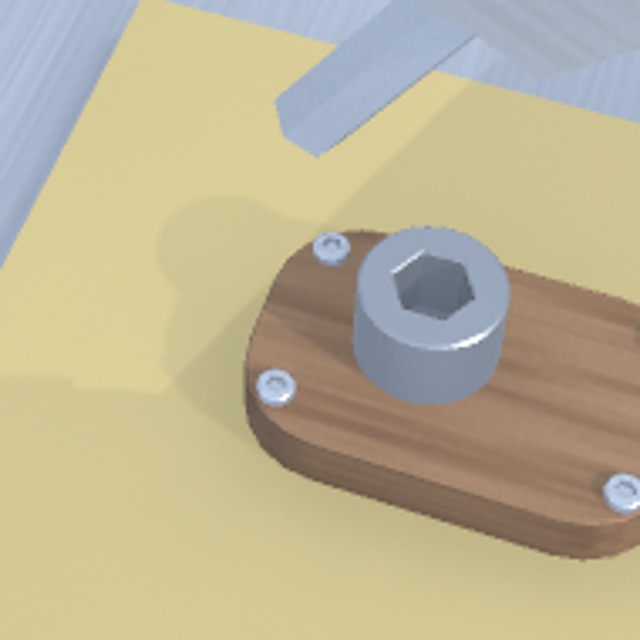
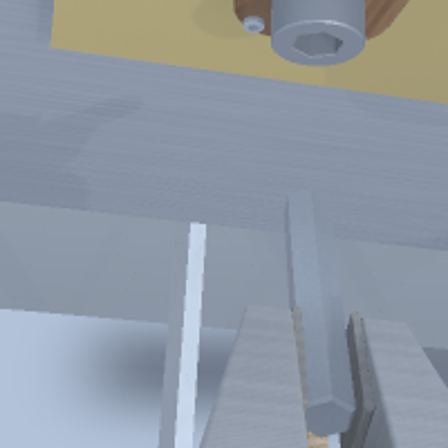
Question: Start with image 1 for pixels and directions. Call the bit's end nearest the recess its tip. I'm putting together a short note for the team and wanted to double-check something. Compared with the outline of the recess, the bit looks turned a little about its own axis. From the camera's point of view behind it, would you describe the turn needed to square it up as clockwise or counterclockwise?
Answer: Clockwise

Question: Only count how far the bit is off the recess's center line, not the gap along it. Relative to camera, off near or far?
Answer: Far

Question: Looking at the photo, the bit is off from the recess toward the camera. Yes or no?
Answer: No

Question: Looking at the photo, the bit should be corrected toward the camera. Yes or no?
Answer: Yes

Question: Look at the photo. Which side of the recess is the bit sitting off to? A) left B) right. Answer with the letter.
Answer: A

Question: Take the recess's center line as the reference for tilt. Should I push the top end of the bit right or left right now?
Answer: Left

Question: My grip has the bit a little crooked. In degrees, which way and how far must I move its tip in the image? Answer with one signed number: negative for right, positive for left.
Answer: -34°

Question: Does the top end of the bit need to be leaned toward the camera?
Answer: No
